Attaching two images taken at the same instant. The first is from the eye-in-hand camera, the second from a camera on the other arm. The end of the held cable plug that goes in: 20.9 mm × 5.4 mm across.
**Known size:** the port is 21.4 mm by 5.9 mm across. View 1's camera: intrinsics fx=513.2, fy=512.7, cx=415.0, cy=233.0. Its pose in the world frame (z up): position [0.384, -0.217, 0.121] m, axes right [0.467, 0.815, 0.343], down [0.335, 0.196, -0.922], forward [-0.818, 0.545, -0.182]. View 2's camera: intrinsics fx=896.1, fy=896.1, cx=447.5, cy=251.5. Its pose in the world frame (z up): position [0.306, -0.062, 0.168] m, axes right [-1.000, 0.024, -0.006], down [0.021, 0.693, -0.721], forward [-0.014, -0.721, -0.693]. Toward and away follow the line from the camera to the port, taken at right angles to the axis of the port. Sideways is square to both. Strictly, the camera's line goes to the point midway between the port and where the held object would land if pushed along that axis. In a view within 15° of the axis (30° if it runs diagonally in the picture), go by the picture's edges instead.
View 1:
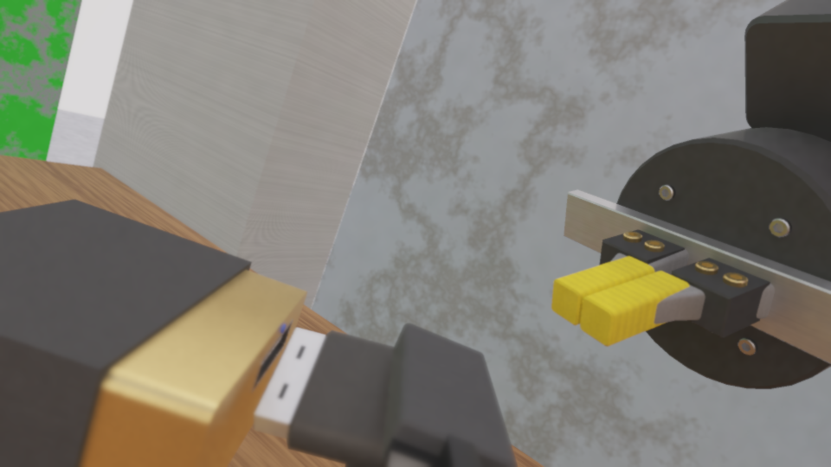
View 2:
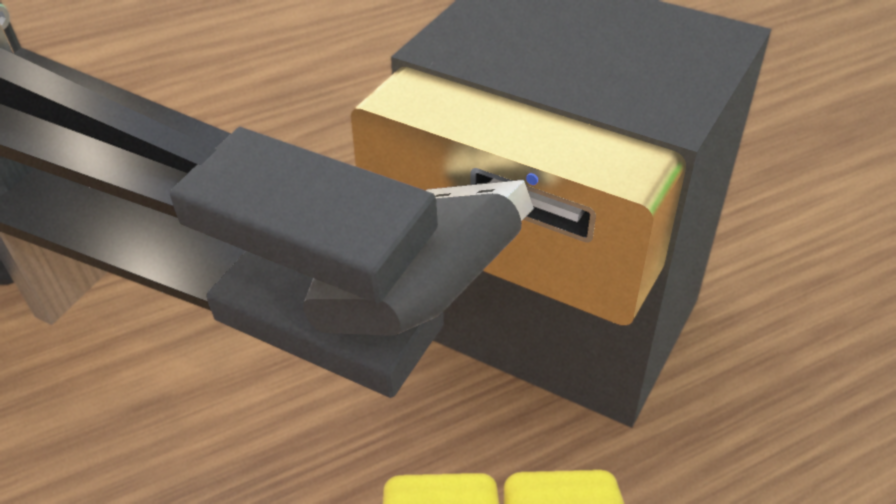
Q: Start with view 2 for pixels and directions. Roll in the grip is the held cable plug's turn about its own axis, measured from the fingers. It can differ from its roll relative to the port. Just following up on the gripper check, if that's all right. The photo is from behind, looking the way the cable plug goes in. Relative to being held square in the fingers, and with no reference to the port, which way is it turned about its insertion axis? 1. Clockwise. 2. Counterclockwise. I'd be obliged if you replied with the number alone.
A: 2

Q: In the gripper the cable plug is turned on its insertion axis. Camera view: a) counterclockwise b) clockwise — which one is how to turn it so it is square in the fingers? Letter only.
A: b

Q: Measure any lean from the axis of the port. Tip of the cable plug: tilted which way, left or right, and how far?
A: 5° to the right

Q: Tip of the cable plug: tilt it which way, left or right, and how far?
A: 5° to the left

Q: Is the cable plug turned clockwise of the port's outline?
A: No.

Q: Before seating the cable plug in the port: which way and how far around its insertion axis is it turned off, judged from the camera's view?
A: counterclockwise 27°

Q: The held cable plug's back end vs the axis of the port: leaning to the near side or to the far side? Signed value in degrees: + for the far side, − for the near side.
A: -4

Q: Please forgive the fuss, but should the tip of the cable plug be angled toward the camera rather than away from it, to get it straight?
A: Yes
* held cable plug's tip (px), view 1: (276, 375)
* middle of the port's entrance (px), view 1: (274, 352)
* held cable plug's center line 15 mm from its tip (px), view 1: (350, 395)
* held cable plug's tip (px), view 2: (478, 198)
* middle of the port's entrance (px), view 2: (530, 204)
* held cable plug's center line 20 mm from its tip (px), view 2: (413, 258)
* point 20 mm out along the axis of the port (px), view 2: (474, 277)
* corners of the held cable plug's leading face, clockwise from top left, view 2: (426, 189), (524, 179), (534, 208), (437, 215)
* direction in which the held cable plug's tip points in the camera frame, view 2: [0.53, -0.51, 0.67]
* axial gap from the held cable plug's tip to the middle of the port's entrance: 3.0 mm
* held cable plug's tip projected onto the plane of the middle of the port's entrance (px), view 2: (487, 188)
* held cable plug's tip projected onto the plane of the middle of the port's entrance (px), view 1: (261, 370)
